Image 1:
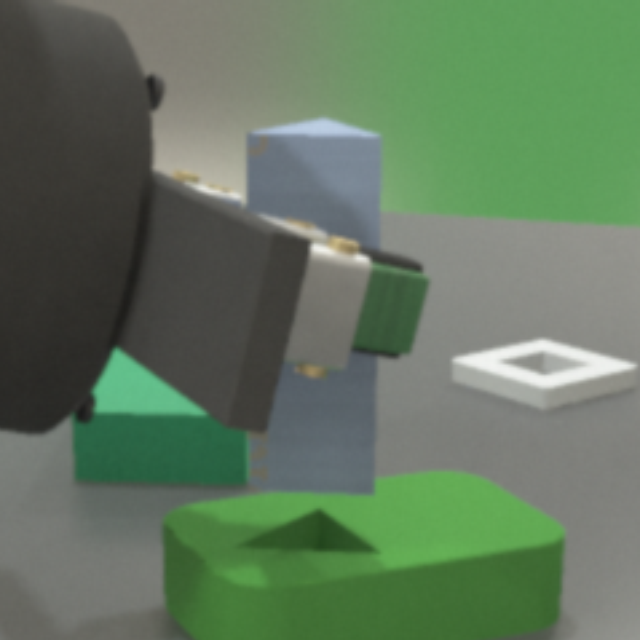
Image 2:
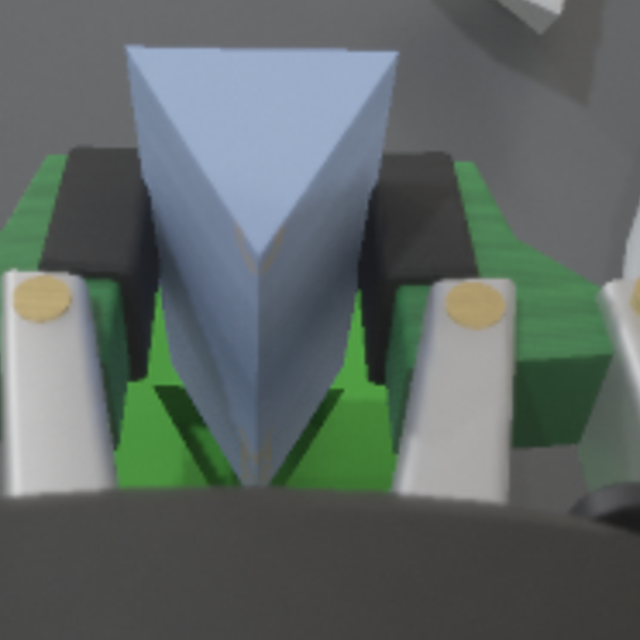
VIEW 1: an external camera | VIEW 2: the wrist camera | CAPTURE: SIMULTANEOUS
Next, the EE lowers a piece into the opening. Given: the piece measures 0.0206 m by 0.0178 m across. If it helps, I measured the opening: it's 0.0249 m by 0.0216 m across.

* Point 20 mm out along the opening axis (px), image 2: [247, 377]
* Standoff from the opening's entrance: 9.9 mm
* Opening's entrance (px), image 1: [311, 535]
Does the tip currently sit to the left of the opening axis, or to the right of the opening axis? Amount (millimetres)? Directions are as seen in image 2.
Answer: Right, 1.1 mm
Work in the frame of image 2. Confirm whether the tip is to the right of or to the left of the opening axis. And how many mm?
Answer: Right, 1.1 mm
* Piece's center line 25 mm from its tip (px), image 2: [257, 316]
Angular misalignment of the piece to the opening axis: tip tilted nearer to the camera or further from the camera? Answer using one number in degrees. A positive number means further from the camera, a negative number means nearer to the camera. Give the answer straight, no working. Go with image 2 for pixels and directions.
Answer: 0
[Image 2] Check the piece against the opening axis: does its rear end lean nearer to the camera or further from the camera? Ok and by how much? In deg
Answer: 0°
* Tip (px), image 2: [256, 410]
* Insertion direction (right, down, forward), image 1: [-0.01, 0.92, 0.40]
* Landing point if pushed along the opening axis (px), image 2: [256, 438]
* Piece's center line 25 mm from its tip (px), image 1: [316, 333]
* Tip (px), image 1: [314, 481]
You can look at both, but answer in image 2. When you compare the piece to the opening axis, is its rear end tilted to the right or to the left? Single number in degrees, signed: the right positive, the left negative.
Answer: 0
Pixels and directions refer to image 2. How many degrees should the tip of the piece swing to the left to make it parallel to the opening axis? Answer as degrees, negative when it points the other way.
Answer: 0
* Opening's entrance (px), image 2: [247, 439]
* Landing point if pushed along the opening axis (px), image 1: [314, 537]
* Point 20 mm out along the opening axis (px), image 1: [312, 421]
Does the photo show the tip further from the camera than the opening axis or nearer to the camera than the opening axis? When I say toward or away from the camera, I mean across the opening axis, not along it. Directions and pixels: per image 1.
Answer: Nearer
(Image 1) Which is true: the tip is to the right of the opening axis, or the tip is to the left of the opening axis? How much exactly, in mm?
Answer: Right, 0.5 mm
